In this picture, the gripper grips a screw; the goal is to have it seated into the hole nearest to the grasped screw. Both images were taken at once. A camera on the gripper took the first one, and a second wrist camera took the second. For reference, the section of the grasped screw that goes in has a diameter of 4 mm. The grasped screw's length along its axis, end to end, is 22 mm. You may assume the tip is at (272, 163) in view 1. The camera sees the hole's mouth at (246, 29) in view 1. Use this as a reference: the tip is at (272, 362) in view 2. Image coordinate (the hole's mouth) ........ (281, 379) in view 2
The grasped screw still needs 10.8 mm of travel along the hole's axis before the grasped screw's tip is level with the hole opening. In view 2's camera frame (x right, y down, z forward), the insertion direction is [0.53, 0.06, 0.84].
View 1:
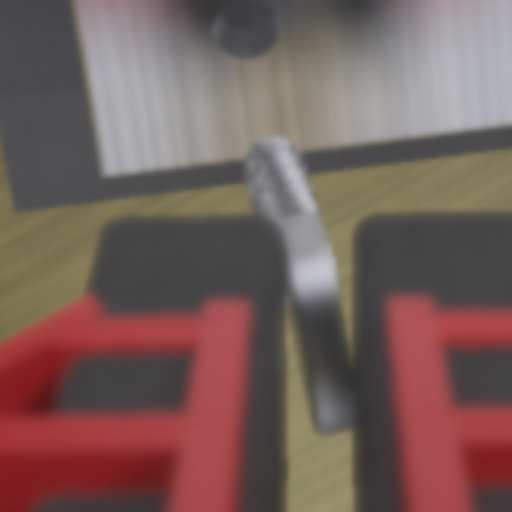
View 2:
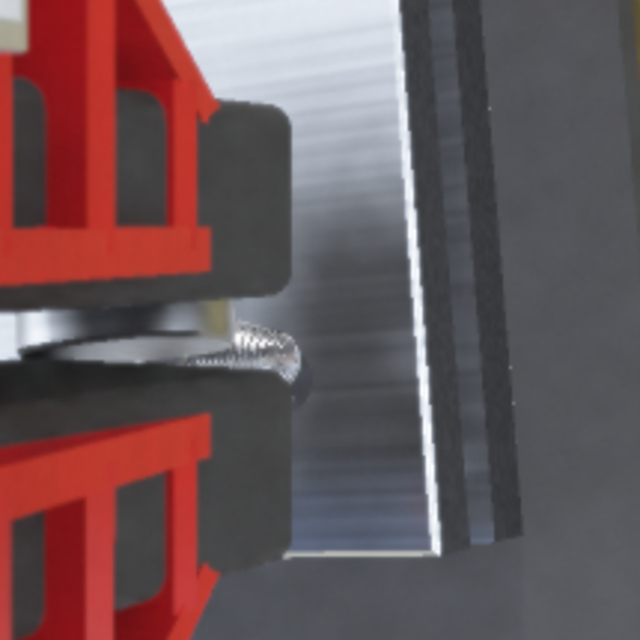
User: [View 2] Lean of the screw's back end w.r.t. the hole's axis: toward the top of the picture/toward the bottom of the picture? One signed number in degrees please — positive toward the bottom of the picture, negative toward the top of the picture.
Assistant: -6
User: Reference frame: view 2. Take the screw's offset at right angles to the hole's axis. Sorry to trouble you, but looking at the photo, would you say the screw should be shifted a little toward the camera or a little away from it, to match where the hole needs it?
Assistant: away
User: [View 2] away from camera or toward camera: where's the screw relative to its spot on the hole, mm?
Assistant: toward camera, 5.0 mm
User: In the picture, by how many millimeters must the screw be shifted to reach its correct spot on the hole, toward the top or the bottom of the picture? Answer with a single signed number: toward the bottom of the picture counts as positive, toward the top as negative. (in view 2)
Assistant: +1.1 mm
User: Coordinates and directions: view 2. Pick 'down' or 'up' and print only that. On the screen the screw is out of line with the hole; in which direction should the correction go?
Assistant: down
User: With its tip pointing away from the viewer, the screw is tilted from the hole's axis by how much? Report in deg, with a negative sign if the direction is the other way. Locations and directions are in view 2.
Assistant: 2
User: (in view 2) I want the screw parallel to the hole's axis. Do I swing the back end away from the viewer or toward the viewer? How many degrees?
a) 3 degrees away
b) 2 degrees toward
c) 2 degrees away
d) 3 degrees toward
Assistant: c
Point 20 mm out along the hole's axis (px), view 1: (249, 163)
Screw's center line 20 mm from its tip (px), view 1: (321, 344)
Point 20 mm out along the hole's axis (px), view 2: (124, 386)
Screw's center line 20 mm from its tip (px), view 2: (106, 325)
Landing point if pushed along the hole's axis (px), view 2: (348, 360)
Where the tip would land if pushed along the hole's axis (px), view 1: (268, 92)
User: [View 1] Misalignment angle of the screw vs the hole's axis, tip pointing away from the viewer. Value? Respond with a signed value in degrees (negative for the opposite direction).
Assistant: -1
